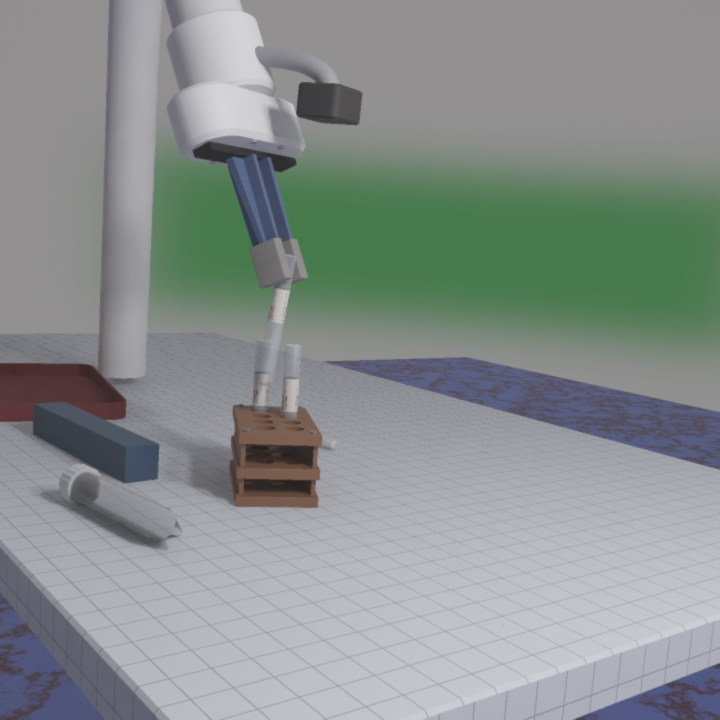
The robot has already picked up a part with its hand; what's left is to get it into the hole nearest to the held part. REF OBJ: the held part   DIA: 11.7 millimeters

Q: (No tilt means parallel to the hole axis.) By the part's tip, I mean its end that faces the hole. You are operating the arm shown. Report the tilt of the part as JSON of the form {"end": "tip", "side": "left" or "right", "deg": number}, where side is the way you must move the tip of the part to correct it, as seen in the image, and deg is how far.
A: {"end": "tip", "side": "right", "deg": 7}
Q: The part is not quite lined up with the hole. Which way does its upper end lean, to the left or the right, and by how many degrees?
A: To the right, 7°
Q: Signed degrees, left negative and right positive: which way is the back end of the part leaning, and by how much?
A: +7°
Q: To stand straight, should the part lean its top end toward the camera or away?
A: away
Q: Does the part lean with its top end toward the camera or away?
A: toward
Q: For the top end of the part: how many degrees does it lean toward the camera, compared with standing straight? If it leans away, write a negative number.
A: +4°
